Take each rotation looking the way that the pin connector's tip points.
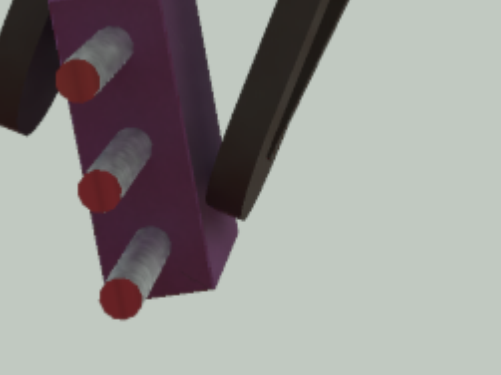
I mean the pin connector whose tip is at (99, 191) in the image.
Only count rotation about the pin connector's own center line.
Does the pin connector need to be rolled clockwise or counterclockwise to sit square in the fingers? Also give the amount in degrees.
counterclockwise, 29 degrees
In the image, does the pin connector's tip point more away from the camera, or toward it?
toward
